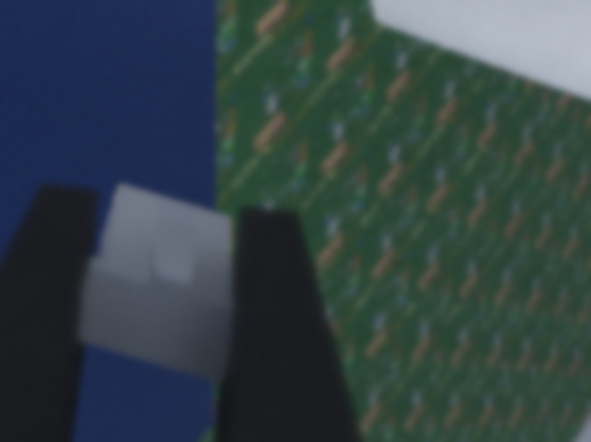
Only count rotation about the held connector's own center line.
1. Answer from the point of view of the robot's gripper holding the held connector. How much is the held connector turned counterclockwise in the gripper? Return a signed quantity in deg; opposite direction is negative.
-11
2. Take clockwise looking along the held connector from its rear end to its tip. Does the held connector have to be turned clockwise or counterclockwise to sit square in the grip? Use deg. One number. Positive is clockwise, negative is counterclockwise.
-11
